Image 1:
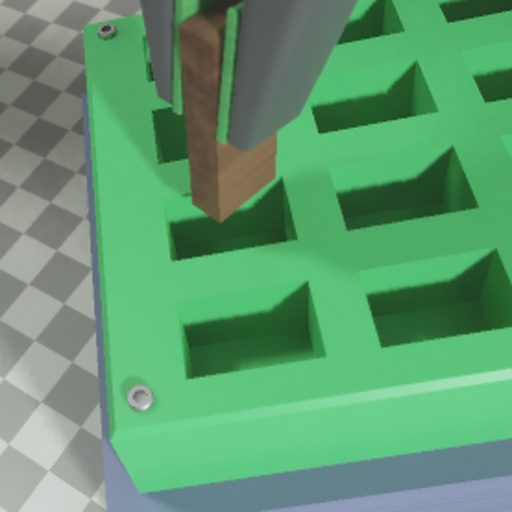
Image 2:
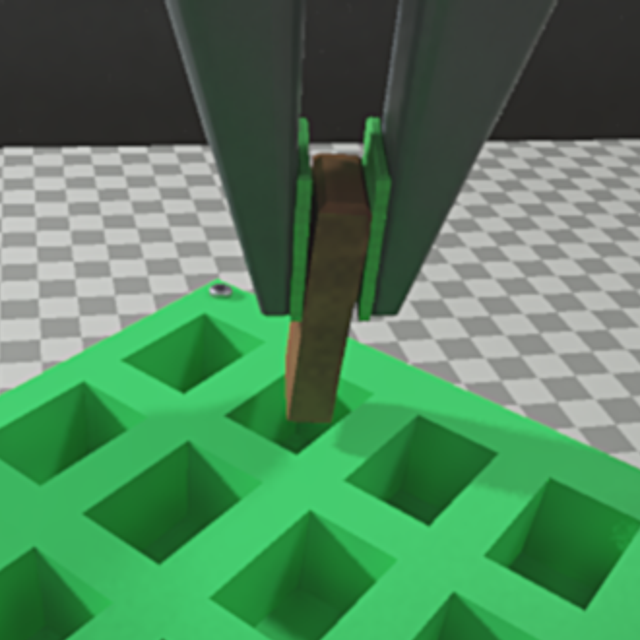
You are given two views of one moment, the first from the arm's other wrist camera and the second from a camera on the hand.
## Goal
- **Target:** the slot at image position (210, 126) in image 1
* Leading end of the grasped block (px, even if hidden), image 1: (234, 195)
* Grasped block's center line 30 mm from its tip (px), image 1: (232, 47)
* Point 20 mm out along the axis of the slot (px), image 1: (198, 44)
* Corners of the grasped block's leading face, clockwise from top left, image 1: (200, 207), (247, 170), (267, 182), (219, 221)
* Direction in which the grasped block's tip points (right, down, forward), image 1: [0.09, 0.62, 0.78]
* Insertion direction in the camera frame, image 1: [0.17, 0.54, 0.82]
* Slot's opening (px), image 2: (423, 466)
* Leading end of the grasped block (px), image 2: (306, 394)
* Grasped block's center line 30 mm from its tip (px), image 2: (334, 225)
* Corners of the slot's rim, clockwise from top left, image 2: (342, 480), (418, 414), (499, 453), (429, 527)
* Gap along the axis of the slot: 0.0037 m
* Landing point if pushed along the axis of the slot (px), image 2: (303, 413)
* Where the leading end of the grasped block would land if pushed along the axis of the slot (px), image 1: (235, 208)
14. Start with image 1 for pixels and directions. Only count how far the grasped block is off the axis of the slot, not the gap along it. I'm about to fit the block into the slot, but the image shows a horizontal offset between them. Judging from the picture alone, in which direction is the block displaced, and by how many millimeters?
Right, 2.4 mm.
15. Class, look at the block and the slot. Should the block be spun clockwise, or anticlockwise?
clockwise
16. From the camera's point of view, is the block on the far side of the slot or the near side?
The near side
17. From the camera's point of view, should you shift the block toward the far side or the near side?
The far side
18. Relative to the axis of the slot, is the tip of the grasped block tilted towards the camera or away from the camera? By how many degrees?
Towards, 5°
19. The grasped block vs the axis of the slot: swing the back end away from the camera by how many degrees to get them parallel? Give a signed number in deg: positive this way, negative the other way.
-5
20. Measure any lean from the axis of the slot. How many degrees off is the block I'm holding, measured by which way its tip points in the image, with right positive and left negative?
-5°
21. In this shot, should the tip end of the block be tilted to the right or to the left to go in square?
It should be tilted to the right.
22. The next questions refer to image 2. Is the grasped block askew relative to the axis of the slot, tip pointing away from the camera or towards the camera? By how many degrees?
Away, 7°
